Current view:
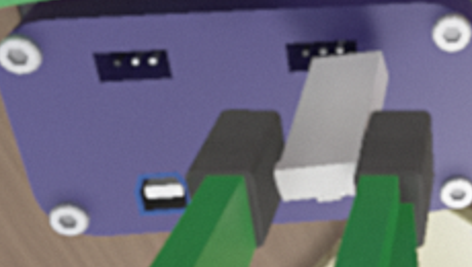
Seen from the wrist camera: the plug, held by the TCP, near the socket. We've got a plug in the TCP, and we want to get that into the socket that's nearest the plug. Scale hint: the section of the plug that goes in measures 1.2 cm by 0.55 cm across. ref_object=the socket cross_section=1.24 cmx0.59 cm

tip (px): (351, 66)
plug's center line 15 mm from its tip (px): (337, 121)
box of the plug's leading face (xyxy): [313, 50, 388, 82]
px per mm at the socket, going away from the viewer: 5.0
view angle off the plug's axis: 37.4 degrees
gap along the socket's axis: 4 mm
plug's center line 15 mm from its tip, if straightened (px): (347, 110)
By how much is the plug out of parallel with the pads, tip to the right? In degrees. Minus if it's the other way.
+0.4
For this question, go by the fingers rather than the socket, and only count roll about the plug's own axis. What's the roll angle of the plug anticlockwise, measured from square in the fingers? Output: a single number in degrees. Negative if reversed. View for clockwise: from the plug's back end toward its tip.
+8.0
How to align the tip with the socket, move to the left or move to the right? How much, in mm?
5 mm left
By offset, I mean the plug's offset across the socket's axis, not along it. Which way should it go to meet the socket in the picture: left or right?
Left
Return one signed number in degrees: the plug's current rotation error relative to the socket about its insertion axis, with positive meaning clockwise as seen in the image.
-8.5
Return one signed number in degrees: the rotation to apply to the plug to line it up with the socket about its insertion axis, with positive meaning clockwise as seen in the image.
8.5
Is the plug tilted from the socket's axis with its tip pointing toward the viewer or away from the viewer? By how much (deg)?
9.4 degrees toward
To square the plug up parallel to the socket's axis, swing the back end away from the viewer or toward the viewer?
toward
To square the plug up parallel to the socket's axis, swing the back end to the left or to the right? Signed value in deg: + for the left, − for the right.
-5.5
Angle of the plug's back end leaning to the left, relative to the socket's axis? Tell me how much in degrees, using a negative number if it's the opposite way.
+5.5
